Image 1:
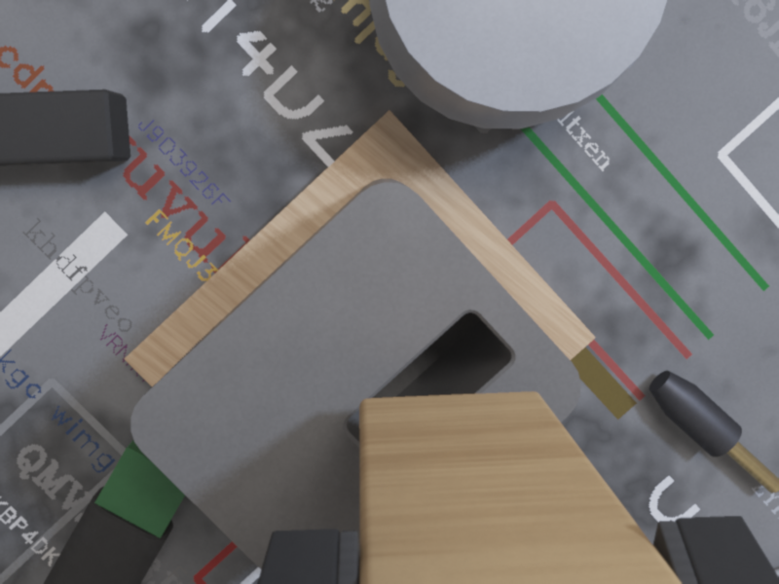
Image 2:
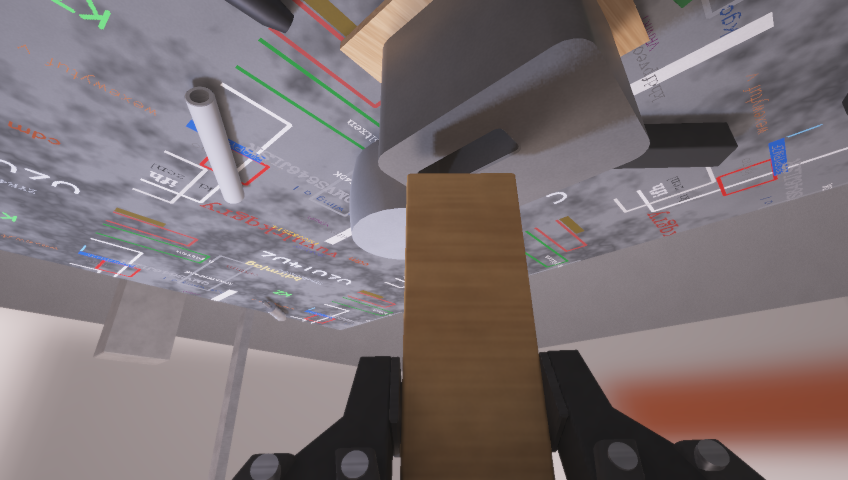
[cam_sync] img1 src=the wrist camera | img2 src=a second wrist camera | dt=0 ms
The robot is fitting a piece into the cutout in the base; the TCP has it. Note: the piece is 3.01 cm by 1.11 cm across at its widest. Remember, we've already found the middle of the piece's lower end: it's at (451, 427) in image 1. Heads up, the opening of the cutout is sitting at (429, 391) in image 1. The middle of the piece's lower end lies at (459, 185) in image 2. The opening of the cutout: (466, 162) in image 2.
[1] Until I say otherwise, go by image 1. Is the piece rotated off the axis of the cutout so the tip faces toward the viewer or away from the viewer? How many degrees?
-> toward, 1.1 deg
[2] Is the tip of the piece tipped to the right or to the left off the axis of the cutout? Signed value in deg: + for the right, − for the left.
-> -0.8
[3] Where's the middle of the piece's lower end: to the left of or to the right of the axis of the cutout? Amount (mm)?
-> right, 2.1 mm
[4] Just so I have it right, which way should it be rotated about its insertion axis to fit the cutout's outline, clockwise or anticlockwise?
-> Anticlockwise
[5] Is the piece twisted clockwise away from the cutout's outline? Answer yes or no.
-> Yes
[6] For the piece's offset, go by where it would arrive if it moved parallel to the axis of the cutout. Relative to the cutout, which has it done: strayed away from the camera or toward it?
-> away
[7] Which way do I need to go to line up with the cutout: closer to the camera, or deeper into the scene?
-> Closer to the camera.
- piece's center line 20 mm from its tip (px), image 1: (465, 470)
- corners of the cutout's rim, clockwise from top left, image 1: (342, 425), (471, 308), (516, 357), (387, 472)
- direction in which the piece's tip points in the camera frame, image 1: [-0.04, -0.15, 0.99]
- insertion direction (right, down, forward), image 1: [-0.02, -0.13, 0.99]
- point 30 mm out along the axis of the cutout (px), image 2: (473, 250)
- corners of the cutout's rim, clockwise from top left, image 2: (415, 174), (499, 128), (521, 149), (439, 190)
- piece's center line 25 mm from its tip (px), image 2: (463, 264)
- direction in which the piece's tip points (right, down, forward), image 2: [0.01, -0.88, 0.47]
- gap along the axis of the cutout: 10.7 mm
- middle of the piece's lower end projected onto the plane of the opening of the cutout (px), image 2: (457, 155)
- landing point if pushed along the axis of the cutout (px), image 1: (445, 409)
